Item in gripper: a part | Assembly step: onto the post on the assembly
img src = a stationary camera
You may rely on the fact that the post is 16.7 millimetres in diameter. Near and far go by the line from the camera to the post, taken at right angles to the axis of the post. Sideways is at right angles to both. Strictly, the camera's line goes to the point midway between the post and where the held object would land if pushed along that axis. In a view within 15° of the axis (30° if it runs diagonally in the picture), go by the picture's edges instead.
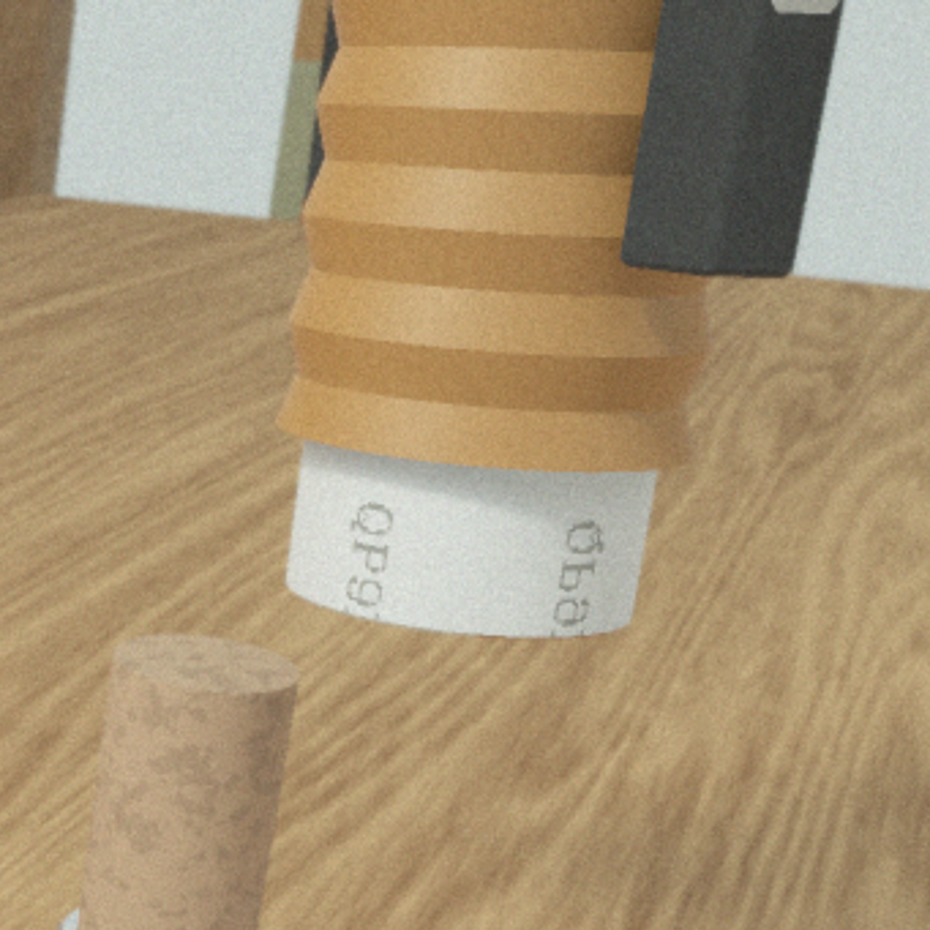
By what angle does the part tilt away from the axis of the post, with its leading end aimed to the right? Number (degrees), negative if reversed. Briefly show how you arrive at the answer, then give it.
Leading end at [453, 600]
30 mm back along its center line: [511, 223]
If it were straight, that would be at [524, 226]
The difference has a component of 12.0 px to the left
At about 13.9 px/mm, that's 12.0 / 13.9 = 0.9 mm
Its upper end leans asin(0.9 / 30) = 2° that way, so its leading end points to the right
Answer: 2
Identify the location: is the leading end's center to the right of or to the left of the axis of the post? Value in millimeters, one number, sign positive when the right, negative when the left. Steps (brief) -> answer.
Leading end at [453, 600], post at [205, 662]
Gap along the axis ≈ 12.5 mm
Pushed straight on, it lands at [427, 742]
Its miss has a component of 231.3 px to the right
Scale that way ≈ 11.99 px/mm
Offset = 231.3 / 11.99 = 19.3 mm
Answer: 19.3
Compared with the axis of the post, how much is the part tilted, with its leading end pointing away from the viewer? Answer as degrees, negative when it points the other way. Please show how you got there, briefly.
If it were straight, the part would be seen about 75° from end-on
It's seen about 78° from end-on
Its upper end leans 78 - 75 = 3° away from the viewer, so its leading end points toward the viewer
Answer: -3
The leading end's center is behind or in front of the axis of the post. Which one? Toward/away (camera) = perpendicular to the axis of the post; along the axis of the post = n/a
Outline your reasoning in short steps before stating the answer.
Leading end at [453, 600], post at [205, 662]
Gap along the axis ≈ 12.5 mm
Pushed straight on, it lands at [427, 742]
Its miss has a component of 46.9 px toward the viewer
Scale that way ≈ 3.56 px/mm
Offset = 46.9 / 3.56 = 13.2 mm
Answer: in front
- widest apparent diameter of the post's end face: 187 px
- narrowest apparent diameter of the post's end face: 55 px
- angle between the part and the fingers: 0°
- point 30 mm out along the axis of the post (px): [253, 336]
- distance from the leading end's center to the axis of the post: 23.4 mm
